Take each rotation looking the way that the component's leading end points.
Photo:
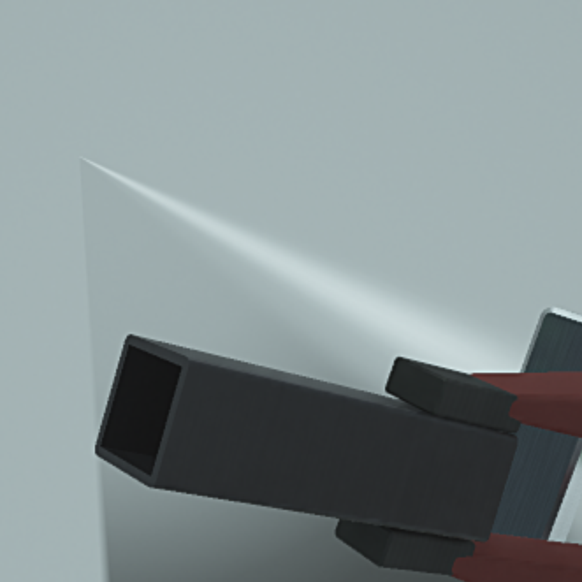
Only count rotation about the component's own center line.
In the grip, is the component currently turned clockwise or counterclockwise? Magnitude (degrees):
clockwise, 5 deg

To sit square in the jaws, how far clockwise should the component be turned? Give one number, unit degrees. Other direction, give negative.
-5
